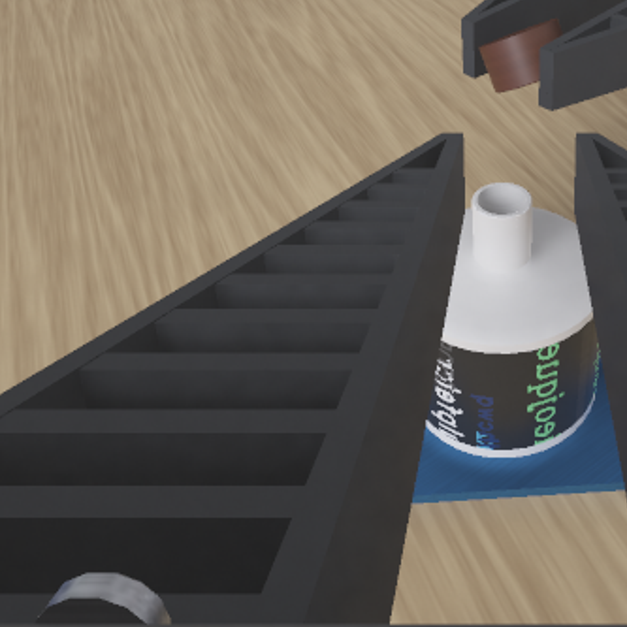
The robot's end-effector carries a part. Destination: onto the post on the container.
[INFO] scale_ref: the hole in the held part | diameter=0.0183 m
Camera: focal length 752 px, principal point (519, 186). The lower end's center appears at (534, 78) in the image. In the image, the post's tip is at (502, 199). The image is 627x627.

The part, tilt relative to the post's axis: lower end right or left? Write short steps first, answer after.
Lower end at (534, 78)
10 mm back along its center line: (521, 42)
If it were straight, that would be at (534, 44)
The difference has a component of 13.1 px left
At about 3.8 px/mm, that's 13.1 / 3.8 = 3.4 mm
Its rear end leans asin(3.4 / 10) = 20° that way, so its lower end points right
=> right

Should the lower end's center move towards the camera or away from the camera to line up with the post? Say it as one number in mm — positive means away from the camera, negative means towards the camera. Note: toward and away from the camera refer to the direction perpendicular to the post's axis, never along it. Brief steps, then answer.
Lower end at (534, 78), post at (502, 199)
Gap along the axis ≈ 28.0 mm
Pushed straight on, it lands at (532, 165)
Its miss has a component of 34.5 px away from the camera
Scale that way ≈ 2.06 px/mm
Offset = 34.5 / 2.06 = 16.7 mm
=> -16.7

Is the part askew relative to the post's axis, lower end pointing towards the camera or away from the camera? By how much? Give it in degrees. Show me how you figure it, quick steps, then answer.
If it were straight, the part would be seen about 63° from end-on
It's seen about 84° from end-on
Its rear end leans 84 - 63 = 21° away from the camera, so its lower end points towards the camera
=> 21° towards
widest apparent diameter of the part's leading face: 83 px
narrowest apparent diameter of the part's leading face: 8 px
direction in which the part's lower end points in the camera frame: [0.34, 0.91, 0.22]
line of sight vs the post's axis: 53°
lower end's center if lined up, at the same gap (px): (501, 109)
